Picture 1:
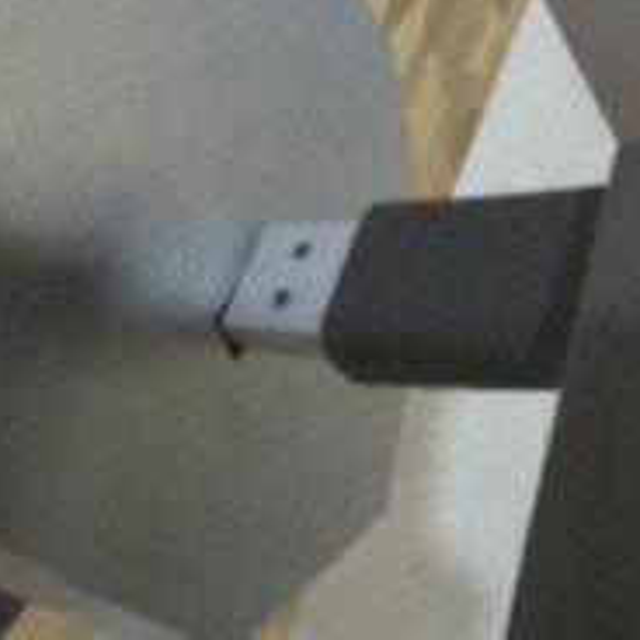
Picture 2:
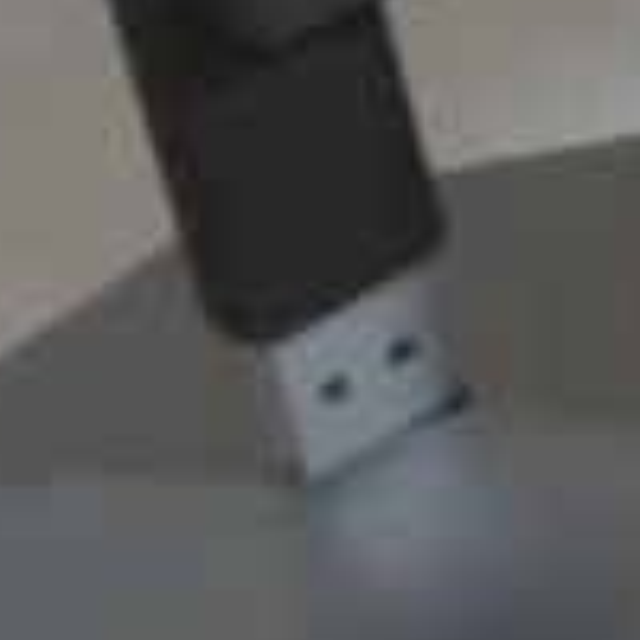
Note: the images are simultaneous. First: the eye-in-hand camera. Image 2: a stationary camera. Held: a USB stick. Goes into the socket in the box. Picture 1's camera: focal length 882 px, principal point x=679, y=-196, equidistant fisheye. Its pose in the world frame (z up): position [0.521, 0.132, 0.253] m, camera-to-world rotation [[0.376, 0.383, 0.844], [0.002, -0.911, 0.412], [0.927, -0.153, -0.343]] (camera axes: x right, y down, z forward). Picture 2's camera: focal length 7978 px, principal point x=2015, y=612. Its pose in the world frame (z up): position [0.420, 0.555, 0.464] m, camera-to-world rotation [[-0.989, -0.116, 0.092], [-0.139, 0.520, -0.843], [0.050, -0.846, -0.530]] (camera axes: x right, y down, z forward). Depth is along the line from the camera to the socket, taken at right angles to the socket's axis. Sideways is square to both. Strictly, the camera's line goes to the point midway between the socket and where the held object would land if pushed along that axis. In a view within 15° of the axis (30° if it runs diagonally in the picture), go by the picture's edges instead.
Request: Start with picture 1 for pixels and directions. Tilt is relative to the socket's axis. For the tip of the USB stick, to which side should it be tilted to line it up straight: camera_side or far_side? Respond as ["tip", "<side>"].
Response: ["tip", "camera_side"]

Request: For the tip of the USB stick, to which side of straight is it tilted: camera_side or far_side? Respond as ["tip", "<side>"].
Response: ["tip", "far_side"]

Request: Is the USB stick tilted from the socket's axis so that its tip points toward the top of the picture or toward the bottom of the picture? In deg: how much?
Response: 0°

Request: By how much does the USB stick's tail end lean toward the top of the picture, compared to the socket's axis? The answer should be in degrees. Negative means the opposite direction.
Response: 0

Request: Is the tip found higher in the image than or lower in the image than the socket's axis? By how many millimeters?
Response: Higher, 1.3 mm

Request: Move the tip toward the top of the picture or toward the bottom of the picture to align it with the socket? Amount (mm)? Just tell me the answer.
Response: Down, 1.3 mm

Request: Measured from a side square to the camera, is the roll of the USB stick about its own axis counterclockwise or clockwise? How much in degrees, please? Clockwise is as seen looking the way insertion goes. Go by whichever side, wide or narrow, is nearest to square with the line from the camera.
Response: Clockwise, 35°

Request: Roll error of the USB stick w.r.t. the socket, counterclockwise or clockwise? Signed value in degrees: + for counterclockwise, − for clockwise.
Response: 19

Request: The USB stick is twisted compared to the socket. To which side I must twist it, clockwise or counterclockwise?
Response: Clockwise
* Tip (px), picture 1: x=257, y=287
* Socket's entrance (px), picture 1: x=255, y=301
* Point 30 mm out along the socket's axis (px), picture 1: x=568, y=299
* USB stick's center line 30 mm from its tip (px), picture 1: x=561, y=286
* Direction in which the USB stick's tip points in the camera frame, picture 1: [-0.96, 0.23, 0.17]
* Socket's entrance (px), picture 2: x=371, y=421
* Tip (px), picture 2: x=368, y=425
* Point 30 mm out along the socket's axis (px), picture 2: x=223, y=52
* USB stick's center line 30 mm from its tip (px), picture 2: x=262, y=54
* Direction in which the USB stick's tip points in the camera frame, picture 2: [0.10, 0.77, 0.62]
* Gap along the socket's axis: 0.6 mm
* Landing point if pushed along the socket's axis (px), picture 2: x=372, y=433
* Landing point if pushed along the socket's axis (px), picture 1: x=251, y=286
